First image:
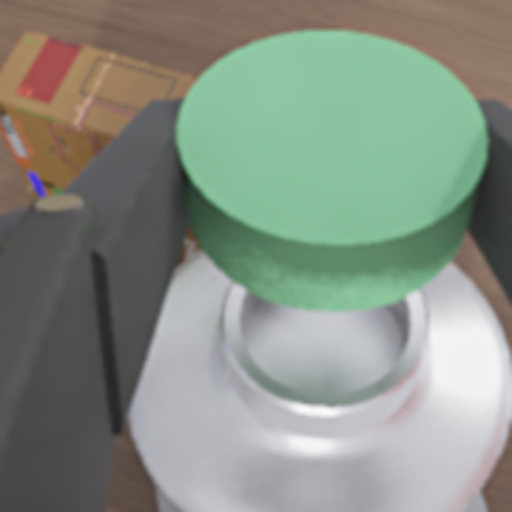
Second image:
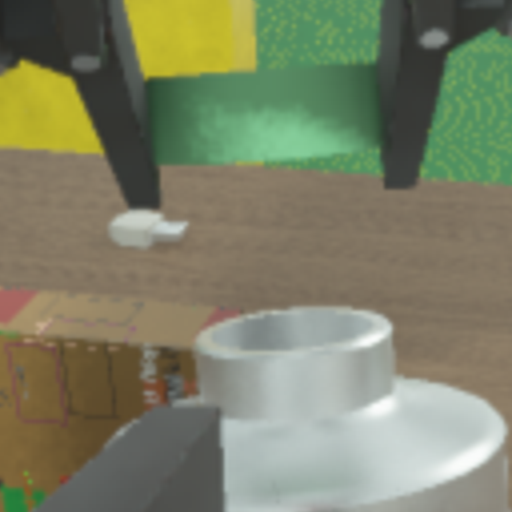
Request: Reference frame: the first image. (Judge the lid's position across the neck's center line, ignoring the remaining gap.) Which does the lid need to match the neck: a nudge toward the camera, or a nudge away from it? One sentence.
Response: It needs a nudge toward the camera.
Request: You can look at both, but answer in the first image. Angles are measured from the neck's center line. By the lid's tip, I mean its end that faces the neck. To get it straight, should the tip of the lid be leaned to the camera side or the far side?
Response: Lean it 3° to the far side.
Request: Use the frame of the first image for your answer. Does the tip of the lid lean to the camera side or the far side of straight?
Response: It leans to the camera side, by 3°.
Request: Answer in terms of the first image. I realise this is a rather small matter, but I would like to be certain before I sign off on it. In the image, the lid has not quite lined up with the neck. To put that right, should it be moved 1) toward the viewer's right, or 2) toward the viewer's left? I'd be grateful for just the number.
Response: 1
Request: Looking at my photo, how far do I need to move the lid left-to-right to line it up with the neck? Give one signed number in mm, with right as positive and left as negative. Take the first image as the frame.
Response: +1.2 mm
